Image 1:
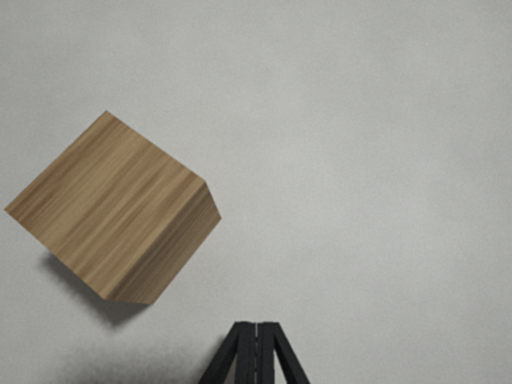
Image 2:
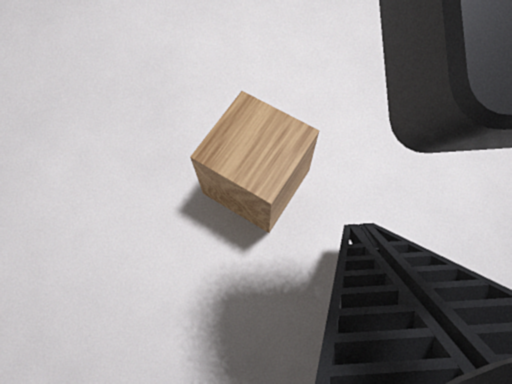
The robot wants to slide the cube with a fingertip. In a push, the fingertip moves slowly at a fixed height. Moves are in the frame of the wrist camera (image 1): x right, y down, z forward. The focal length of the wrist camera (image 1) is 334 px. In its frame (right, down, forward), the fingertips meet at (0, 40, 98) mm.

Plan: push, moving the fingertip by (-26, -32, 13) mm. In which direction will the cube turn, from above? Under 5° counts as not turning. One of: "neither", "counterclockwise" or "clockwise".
counterclockwise

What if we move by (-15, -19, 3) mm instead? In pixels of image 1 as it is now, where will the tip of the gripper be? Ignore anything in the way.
(208, 261)
